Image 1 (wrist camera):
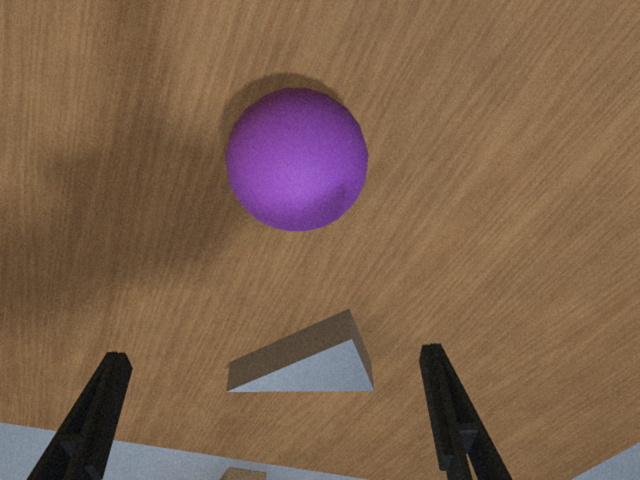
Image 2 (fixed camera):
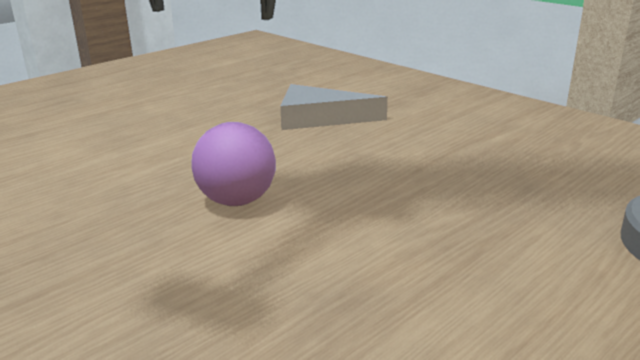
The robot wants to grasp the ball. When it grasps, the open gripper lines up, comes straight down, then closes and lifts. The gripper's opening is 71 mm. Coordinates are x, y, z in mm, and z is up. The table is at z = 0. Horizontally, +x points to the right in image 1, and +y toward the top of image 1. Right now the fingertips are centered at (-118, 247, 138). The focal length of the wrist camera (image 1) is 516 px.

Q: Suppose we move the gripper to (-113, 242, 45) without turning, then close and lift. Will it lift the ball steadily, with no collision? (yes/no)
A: no

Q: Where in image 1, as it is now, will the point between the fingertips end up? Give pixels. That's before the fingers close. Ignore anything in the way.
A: (297, 156)
